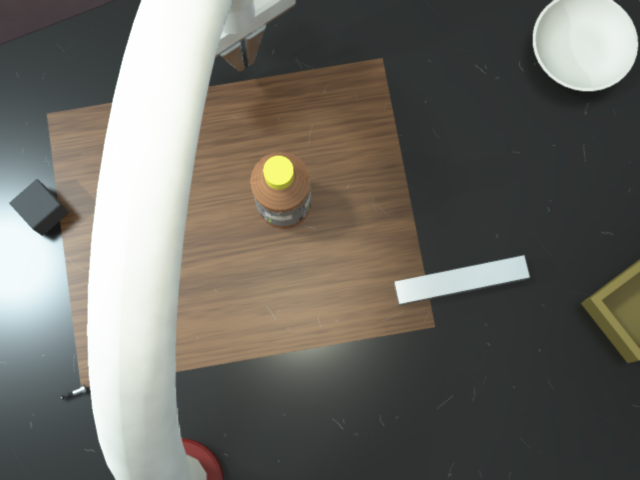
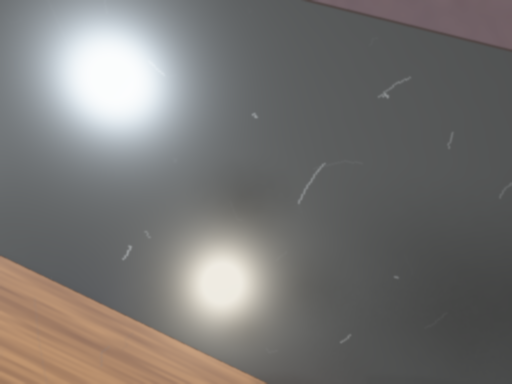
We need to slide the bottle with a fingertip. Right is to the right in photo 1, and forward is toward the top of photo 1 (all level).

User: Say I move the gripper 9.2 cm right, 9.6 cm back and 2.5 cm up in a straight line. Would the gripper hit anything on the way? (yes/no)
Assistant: no
